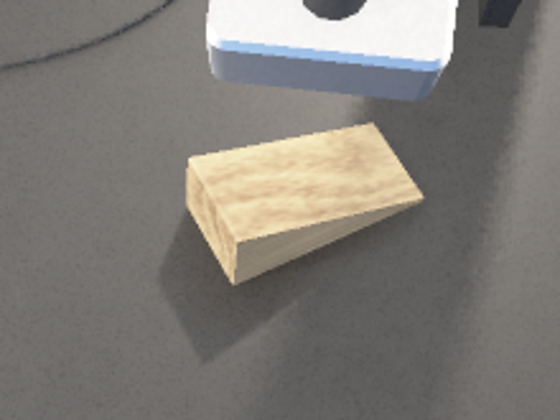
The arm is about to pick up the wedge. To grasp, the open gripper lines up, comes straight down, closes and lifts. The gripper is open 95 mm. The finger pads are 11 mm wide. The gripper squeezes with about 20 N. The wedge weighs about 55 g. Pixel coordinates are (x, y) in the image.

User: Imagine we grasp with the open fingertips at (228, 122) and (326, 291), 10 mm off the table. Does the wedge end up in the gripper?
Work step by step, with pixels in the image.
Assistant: Way in: clear.
The fingers overlap it by 19 mm from their tips.
Width at the pads: 44 mm
Once gripped, the pads press on it head-on.
Weight: about 55 g
Center of mass: (280, 200), 2 mm horizontally from the middle of where it's gripped
The pads can hold that.
Answer: Yes.
